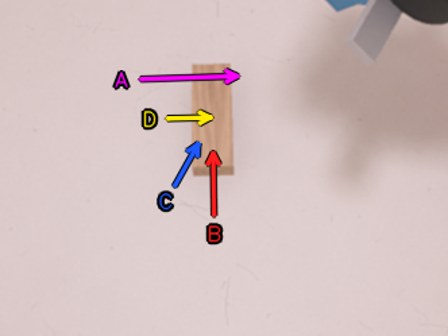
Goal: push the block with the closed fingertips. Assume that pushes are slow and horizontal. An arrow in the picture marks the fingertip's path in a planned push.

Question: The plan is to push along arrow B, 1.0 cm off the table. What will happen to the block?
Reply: It slides along with almost no turn.
